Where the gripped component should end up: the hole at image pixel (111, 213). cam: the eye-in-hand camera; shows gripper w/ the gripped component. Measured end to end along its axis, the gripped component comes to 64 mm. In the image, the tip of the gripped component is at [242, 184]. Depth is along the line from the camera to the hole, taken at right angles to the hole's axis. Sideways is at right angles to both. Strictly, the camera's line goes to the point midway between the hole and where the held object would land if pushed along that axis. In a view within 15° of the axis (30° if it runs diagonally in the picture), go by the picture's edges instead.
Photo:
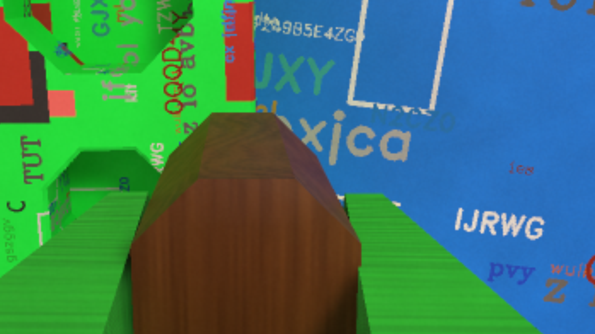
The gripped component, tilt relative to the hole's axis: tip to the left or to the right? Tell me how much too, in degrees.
Left, 1 deg

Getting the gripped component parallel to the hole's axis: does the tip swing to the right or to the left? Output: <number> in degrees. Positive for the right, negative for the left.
1

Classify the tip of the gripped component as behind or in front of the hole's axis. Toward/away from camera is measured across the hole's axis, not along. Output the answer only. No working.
In front

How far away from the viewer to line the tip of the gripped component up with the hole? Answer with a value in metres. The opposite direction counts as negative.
0.0250

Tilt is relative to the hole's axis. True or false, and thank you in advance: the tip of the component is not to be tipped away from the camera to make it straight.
True

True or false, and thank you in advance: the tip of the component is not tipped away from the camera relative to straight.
False

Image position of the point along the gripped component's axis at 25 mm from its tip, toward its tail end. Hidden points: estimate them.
[243, 215]

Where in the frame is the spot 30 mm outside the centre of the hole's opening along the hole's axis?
[86, 253]

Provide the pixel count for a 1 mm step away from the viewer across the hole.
3.8

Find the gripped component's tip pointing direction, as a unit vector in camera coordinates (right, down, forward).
[-0.02, -0.23, 0.97]

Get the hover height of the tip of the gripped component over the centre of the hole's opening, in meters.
0.0248 m

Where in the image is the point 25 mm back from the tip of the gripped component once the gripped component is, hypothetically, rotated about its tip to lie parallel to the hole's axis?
[239, 218]

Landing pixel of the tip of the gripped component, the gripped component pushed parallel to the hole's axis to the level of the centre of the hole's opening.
[244, 159]
